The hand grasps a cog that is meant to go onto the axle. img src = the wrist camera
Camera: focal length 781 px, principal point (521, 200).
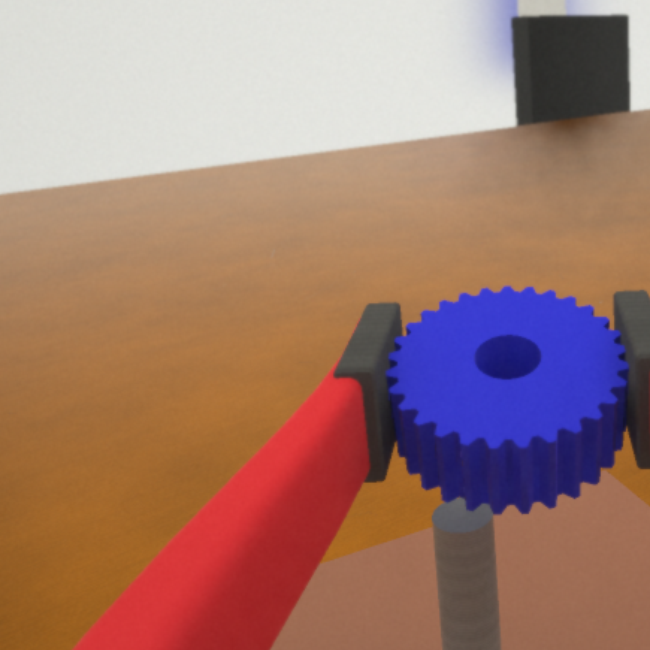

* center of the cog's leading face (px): (510, 419)
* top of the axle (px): (462, 514)
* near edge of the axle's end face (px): (462, 532)
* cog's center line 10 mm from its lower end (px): (508, 376)
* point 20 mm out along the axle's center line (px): (455, 411)
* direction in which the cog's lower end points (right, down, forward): [0.02, 0.87, 0.49]
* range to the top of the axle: 15.3 cm
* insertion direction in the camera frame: [0.05, 0.98, 0.19]
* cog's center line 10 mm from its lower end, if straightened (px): (507, 366)
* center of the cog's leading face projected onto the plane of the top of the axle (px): (515, 510)
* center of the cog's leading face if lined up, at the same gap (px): (456, 423)
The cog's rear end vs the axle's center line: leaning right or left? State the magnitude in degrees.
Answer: 0°
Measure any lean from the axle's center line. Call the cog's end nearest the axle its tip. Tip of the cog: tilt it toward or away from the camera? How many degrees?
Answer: Toward, 18°
